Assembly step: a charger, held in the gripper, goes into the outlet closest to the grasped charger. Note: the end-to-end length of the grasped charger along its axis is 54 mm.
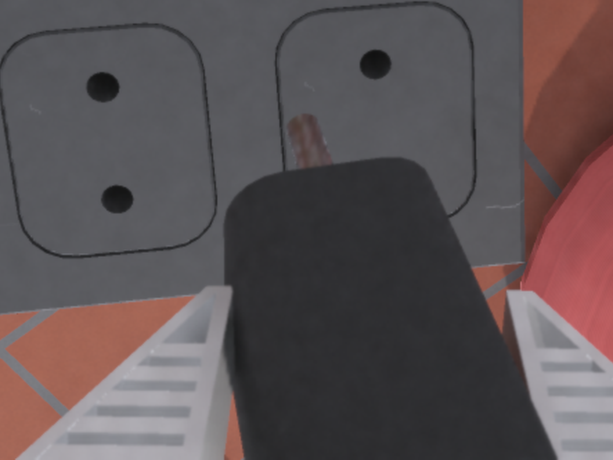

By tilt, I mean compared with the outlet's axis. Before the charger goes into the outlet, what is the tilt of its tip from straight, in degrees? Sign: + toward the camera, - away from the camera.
+16°

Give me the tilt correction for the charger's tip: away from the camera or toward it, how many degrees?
Away from the camera, 16°

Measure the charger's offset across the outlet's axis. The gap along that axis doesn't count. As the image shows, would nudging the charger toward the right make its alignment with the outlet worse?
No

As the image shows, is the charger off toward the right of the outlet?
No

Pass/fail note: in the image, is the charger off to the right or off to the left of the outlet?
Off to the left

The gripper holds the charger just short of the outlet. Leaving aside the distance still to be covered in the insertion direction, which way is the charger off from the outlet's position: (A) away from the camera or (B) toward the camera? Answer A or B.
B

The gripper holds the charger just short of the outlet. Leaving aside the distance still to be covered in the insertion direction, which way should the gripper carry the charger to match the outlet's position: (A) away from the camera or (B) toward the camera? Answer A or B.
A

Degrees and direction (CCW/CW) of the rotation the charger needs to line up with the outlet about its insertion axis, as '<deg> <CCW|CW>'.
4 CCW

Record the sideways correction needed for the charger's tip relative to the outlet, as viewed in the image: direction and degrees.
Right, 8°

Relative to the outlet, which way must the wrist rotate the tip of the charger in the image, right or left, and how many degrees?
Right, 8 degrees
